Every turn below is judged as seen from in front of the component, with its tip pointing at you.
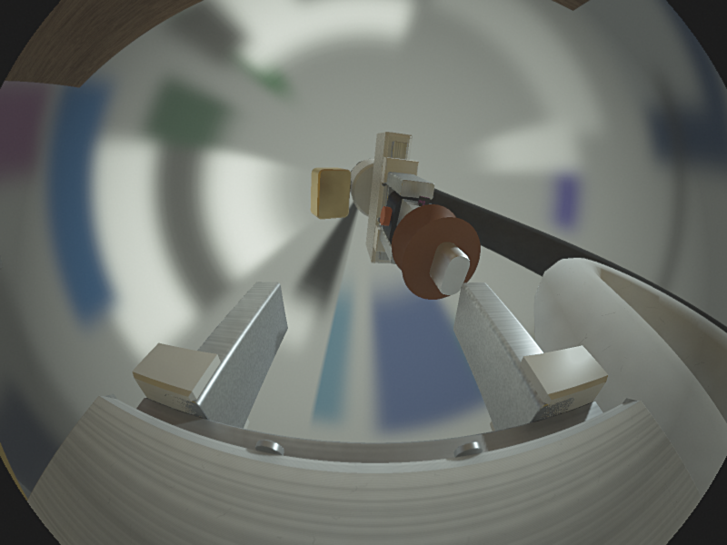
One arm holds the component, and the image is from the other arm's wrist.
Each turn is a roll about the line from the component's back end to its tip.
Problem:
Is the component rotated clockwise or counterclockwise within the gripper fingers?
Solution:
clockwise
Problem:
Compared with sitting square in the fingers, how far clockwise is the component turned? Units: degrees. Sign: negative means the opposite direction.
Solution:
+4
